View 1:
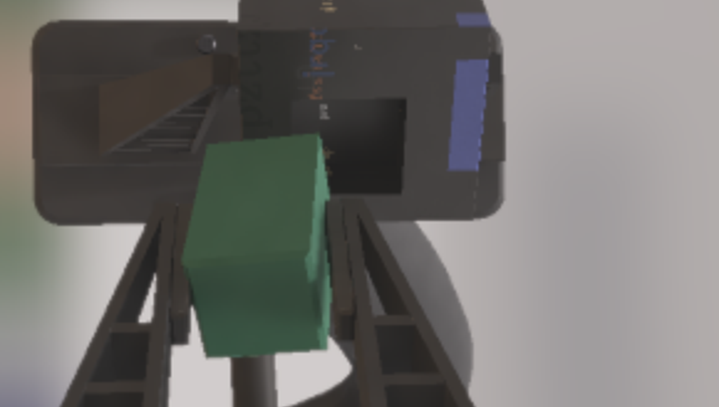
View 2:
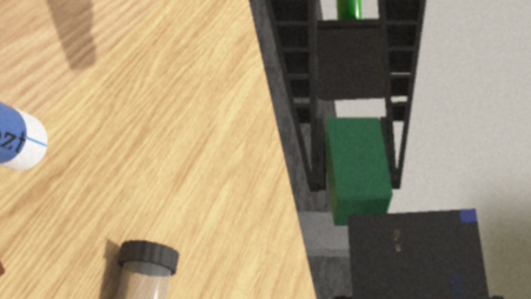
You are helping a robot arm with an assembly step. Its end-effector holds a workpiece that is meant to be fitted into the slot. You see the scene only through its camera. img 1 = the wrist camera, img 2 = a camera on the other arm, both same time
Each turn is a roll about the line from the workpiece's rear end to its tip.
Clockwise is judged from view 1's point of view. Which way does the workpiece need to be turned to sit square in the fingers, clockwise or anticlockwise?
Clockwise
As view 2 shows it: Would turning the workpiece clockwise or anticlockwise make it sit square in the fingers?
Anticlockwise
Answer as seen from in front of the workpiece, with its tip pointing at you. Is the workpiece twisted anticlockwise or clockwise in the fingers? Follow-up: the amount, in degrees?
Clockwise, 8 deg
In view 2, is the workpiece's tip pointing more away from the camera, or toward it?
Toward
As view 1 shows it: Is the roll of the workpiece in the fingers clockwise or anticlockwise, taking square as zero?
Anticlockwise
